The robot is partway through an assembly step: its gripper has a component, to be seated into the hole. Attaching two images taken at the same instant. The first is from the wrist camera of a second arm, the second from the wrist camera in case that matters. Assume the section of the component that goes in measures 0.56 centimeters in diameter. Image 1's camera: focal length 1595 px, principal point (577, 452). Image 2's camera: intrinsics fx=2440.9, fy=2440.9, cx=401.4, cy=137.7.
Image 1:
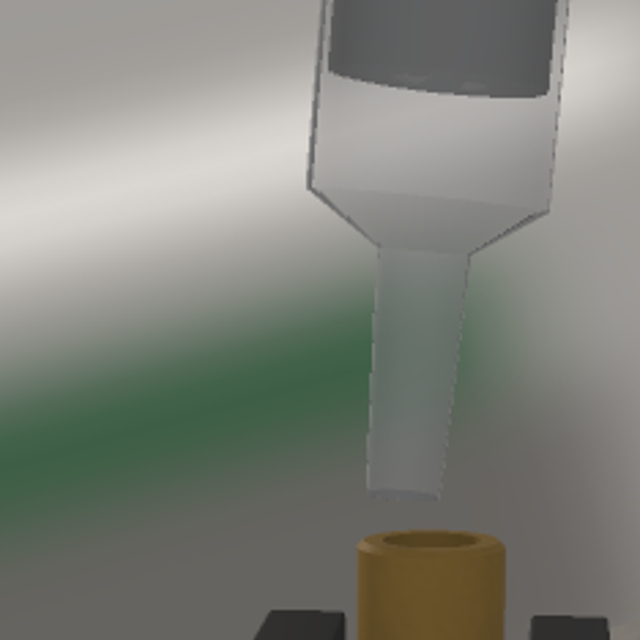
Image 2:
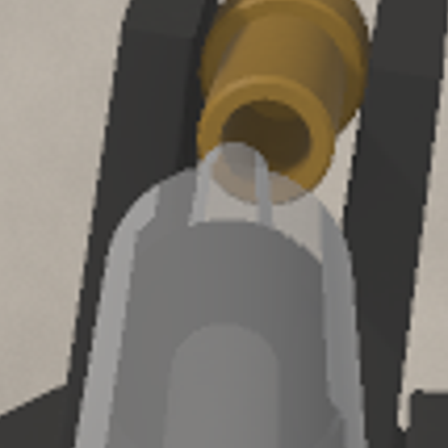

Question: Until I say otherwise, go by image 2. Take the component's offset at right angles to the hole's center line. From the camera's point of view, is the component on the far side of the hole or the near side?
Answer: The far side

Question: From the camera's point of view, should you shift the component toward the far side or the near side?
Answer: The near side

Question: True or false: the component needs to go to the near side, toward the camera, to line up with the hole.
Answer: True

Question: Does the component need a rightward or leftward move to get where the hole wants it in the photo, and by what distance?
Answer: Rightward, 1 mm

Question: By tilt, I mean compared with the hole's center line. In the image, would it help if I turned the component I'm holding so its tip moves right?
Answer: Yes
